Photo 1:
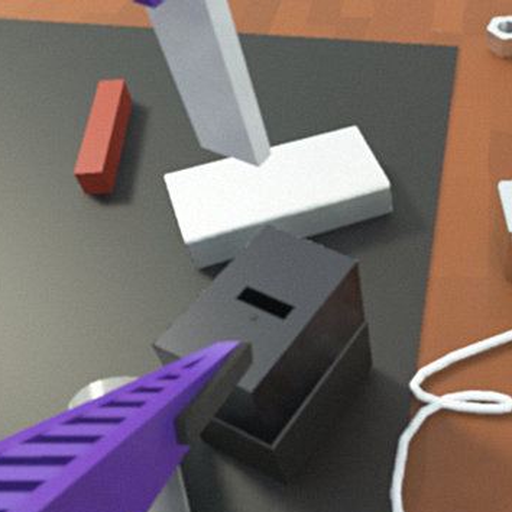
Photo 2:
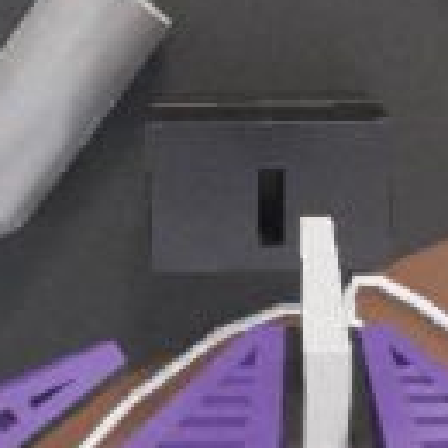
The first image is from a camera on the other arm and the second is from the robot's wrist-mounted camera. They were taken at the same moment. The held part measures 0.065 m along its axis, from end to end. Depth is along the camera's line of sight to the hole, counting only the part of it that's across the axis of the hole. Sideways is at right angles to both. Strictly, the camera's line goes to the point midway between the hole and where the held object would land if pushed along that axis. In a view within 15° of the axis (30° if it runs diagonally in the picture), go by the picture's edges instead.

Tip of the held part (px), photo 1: [236, 151]
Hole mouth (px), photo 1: [265, 302]
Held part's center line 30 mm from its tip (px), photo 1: [191, 21]
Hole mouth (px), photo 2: [271, 207]
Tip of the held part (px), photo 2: [316, 262]
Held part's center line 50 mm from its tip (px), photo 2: [323, 369]
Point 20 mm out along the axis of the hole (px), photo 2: [276, 230]
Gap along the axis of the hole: 45.6 mm
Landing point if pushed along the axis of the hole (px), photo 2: [297, 205]
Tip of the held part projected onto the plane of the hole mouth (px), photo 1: [275, 289]
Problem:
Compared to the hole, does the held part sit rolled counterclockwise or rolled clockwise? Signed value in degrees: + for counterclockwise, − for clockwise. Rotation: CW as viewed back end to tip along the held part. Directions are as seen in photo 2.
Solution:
0
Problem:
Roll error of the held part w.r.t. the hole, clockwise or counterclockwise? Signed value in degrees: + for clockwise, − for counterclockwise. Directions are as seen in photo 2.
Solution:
0
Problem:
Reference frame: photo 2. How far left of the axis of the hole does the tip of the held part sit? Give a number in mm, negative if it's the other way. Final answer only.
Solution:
-5.2
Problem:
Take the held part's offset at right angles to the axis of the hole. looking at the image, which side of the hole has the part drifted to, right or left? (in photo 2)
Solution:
right
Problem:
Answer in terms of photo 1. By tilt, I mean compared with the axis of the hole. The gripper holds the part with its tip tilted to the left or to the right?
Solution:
The tip is tilted to the right.
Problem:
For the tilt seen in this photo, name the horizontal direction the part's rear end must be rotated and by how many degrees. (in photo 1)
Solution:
Right, 3°
